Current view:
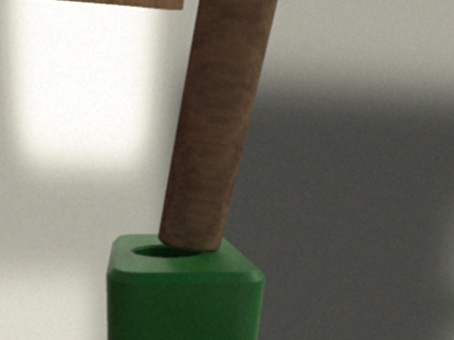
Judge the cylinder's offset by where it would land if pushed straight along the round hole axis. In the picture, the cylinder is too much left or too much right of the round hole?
Too much right

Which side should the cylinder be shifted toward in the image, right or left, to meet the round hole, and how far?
Left, 4.8 mm

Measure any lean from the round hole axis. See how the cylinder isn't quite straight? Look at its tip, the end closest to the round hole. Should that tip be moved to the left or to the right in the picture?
Right

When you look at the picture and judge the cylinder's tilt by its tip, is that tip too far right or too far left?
The tip is too far left.
